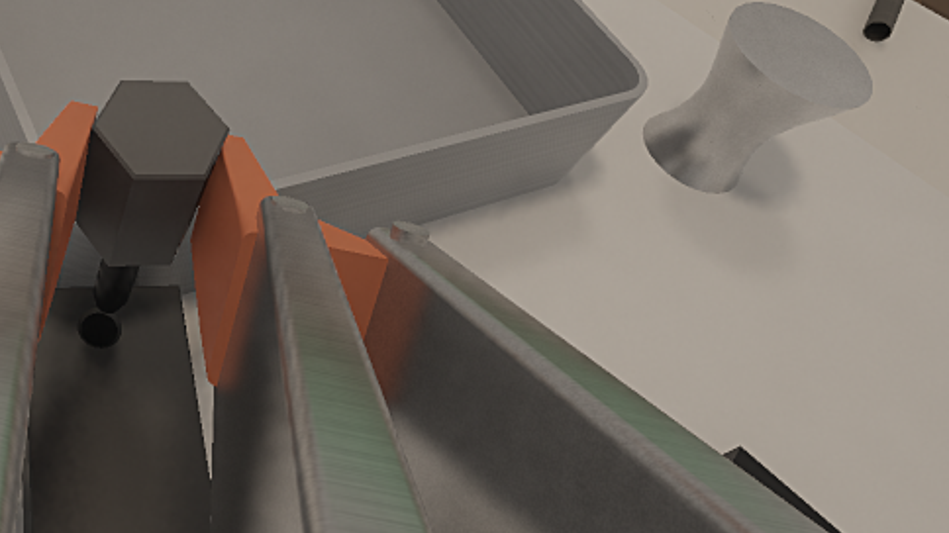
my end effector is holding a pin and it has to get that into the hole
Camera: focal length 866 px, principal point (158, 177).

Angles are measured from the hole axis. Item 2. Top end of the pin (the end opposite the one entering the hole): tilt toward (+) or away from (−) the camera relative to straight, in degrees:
2.2°
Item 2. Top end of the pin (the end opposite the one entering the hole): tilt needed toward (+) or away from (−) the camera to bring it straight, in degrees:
-2.2°
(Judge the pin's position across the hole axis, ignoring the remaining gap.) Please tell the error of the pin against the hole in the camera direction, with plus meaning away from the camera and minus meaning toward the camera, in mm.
+3.0 mm
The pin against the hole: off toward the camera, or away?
away
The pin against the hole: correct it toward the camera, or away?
toward the camera
